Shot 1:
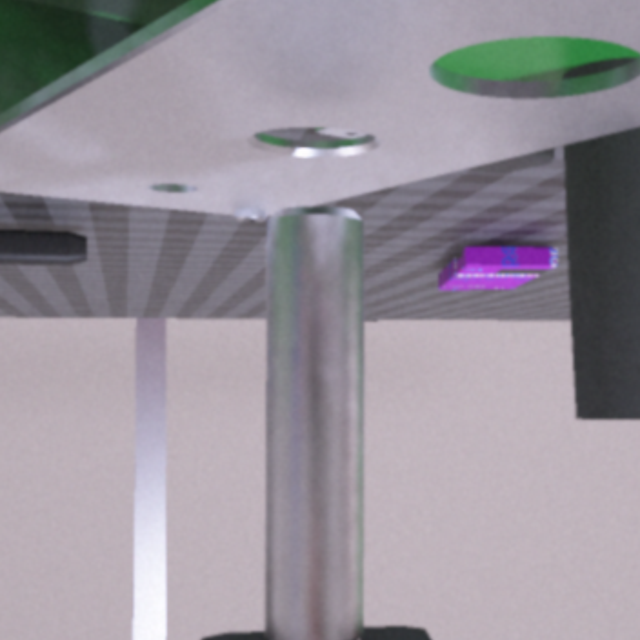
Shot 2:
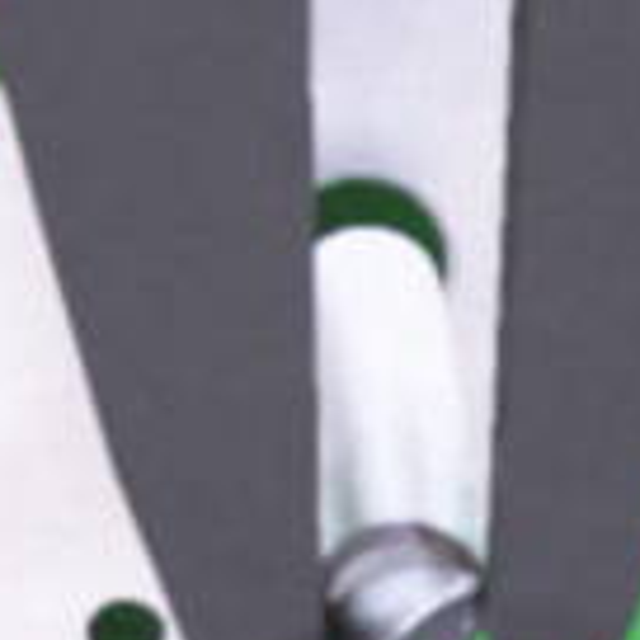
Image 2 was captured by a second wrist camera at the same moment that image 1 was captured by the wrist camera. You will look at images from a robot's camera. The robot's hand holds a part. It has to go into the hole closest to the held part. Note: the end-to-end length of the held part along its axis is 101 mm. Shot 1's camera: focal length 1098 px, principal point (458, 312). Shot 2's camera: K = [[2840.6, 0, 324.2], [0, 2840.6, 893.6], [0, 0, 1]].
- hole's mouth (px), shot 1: (315, 142)
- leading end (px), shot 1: (316, 212)
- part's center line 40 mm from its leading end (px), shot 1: (314, 590)
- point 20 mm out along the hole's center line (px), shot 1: (315, 325)
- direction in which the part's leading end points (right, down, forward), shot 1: [0.00, -1.00, 0.07]
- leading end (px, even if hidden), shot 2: (364, 295)
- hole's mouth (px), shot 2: (358, 270)
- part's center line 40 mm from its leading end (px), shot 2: (395, 564)
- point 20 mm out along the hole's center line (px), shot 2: (373, 385)
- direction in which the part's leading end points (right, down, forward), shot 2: [-0.03, -0.57, 0.82]
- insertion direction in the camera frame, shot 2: [-0.04, -0.56, 0.82]
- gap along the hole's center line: 7.9 mm
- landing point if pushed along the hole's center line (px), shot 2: (358, 252)
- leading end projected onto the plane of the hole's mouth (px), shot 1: (315, 139)
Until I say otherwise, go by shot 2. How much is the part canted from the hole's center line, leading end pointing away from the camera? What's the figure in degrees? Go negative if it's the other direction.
0
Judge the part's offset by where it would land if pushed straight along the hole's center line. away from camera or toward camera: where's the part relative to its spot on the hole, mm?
toward camera, 1.3 mm
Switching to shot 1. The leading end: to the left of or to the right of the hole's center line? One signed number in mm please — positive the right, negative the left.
0.1
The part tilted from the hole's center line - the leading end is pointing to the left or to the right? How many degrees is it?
0°
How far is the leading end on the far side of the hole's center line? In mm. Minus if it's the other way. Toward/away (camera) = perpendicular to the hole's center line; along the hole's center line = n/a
-1.3
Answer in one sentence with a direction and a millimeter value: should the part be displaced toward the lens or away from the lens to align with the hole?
It should be displaced 1.3 mm away from the lens.
